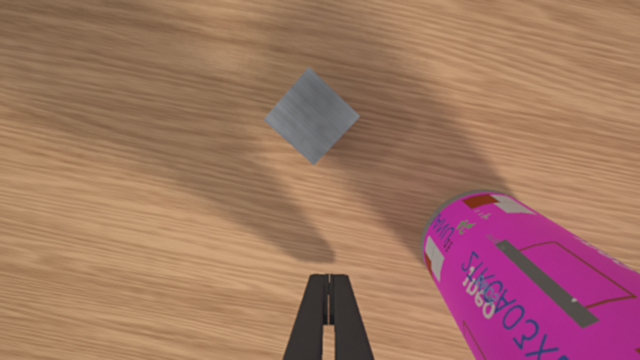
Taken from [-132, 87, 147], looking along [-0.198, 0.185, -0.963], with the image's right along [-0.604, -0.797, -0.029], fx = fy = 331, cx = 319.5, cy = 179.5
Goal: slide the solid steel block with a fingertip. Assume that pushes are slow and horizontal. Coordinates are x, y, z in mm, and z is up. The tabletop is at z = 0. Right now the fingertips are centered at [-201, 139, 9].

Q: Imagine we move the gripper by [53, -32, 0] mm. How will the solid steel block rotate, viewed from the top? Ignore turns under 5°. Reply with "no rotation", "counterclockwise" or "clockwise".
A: no rotation
